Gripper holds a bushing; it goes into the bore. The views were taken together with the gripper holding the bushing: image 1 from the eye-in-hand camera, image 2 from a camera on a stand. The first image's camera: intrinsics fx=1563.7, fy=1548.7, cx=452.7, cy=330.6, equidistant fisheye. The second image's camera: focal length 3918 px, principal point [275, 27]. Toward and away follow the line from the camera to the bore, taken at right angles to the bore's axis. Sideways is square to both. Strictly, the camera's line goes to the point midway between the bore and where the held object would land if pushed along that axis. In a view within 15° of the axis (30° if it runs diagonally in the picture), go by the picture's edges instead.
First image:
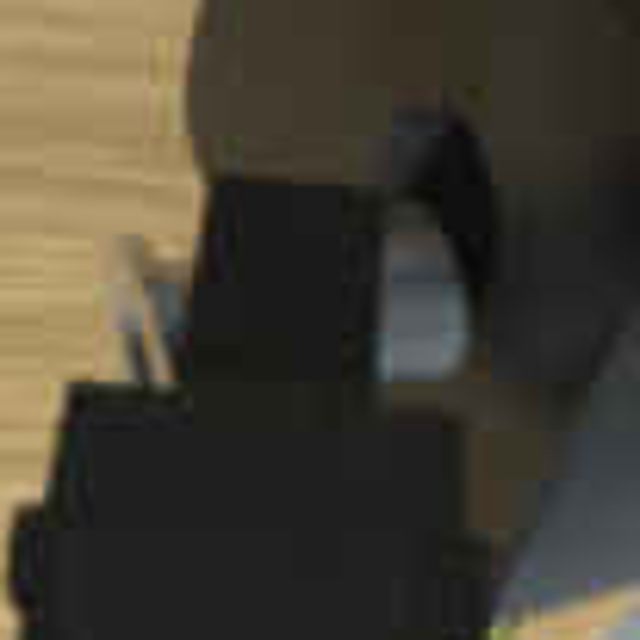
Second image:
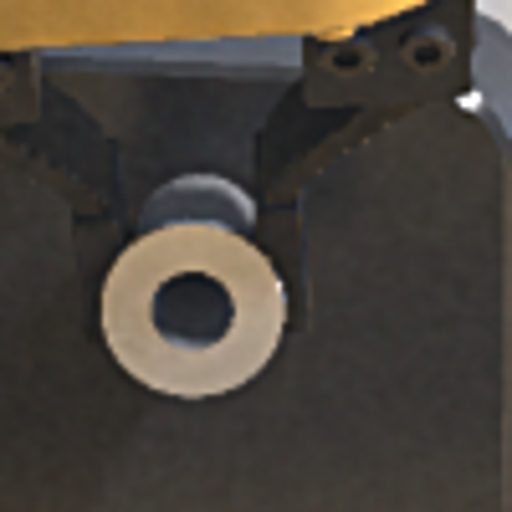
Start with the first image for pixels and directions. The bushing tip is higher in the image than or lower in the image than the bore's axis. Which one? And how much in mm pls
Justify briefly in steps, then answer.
Tip at [424, 287], bore at [436, 215]
Gap along the axis ≈ 3.6 mm
Pushed straight in, it lands at [463, 281]
Its miss has a component of 68.8 px down in the image
Scale that way ≈ 11.96 px/mm
Offset = 68.8 / 11.96 = 5.8 mm
Final answer: lower, 5.8 mm
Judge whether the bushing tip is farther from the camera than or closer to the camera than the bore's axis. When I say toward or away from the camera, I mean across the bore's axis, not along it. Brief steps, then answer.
The first image: tip at [424, 287], bore at [436, 215]
The second image: tip at [199, 235], bore at [192, 277]
Let g be the gap along the axis, d the offset away from the first image's camera, and s the offset downward in the first image
s ≈ 5.8 mm
In the first image it looks 1.6 mm out along the axis: 0.88 g + 0.48 d - 0.01 s = 1.6
In the second image it looks -1.5 mm across the axis (right is positive): 0.97 d + 0.25 s = -1.5
Solving: g = 3.5 mm, d = -3.0 mm
Final answer: closer
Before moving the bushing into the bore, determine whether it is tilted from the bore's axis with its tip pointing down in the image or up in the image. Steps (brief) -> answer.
Tip at [424, 287]
20 mm back along its center line: [190, 347]
If it were straight, that would be at [193, 320]
The difference has a component of 27.2 px down in the image
At about 13.01 px/mm, that's 27.2 / 13.01 = 2.1 mm
Its rear end leans asin(2.1 / 20) = 6° that way, so its tip points up in the image
Final answer: up
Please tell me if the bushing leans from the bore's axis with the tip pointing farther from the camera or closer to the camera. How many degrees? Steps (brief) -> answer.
If it were straight, the bushing would be seen about 62° from end-on
It's seen about 68° from end-on
Its rear end leans 68 - 62 = 6° farther from the camera, so its tip points closer to the camera
Final answer: closer, 6 degrees
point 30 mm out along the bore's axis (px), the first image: [91, 258]
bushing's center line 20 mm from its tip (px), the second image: [193, 297]
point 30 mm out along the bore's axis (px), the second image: [142, 374]
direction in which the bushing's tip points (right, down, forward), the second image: [0.01, -0.28, 0.96]
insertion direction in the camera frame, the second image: [0.16, -0.29, 0.94]
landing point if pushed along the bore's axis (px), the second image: [204, 225]
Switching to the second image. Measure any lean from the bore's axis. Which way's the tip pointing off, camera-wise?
Away from the camera.
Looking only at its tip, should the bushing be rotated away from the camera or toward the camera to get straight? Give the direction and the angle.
Toward the camera, 4°
